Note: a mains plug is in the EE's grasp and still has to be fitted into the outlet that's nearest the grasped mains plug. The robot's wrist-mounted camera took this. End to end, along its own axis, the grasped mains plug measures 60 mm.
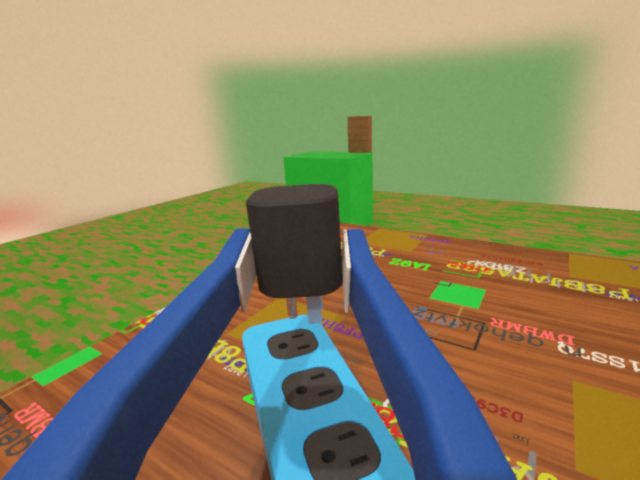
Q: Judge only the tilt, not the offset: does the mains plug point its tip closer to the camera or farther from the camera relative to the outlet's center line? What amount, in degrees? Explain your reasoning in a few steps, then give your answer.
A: If it were straight, the mains plug would be seen about 59° from end-on
It's seen about 58° from end-on
Its rear end leans 59 - 58 = 1° closer to the camera, so its tip points farther from the camera
Answer: farther, 1°
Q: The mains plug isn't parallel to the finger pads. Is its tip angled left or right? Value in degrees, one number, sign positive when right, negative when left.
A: 4
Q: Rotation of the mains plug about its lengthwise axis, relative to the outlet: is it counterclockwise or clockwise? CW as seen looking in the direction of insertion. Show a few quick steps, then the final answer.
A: Across its tip, its midline runs from (288, 317) to (322, 315)
Matched to the outlet, that would run from (288, 320) to (321, 312)
So it's rolled about 20° clockwise
Answer: clockwise
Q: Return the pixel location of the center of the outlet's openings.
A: (312, 386)
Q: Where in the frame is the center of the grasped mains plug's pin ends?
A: (305, 316)
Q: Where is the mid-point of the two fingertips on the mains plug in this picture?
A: (299, 249)
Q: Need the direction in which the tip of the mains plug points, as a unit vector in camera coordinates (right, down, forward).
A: [0.07, 0.94, 0.35]
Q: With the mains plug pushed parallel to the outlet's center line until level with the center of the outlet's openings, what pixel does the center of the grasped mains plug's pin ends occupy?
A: (310, 387)
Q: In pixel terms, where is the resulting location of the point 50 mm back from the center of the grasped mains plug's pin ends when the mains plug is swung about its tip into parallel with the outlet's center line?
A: (297, 215)
